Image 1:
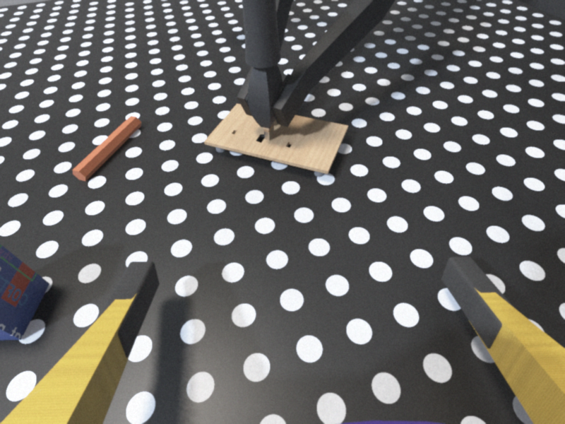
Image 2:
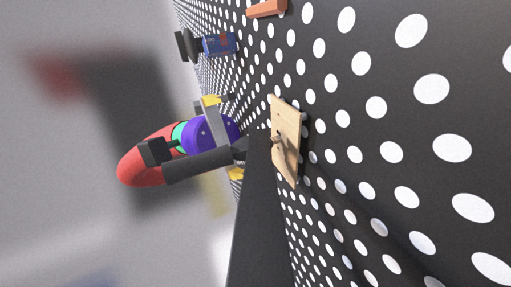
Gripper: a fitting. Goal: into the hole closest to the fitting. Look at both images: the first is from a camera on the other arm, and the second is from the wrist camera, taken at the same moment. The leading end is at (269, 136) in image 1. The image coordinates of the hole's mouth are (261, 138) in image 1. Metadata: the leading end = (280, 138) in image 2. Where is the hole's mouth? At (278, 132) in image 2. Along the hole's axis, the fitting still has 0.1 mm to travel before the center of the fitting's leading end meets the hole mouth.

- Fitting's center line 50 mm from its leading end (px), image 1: (261, 35)
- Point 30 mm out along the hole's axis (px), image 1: (255, 84)
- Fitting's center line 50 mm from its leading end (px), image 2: (217, 158)
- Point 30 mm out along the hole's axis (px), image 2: (242, 143)
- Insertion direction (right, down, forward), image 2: [0.90, -0.28, 0.32]
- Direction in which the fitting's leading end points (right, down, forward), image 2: [0.90, -0.28, 0.32]
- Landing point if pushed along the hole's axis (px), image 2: (280, 138)
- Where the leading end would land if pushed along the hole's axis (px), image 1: (269, 136)
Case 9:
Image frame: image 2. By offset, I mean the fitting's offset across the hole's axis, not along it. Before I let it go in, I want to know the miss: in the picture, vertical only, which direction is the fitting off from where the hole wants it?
Down
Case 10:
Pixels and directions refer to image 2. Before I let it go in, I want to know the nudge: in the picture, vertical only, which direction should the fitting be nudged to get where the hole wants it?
Up
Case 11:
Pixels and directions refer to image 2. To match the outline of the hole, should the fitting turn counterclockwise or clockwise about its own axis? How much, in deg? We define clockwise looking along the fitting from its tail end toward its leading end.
Unclear from this view: somewhere between 14° clockwise and 14° counterclockwise. A closer look or another angle would help.
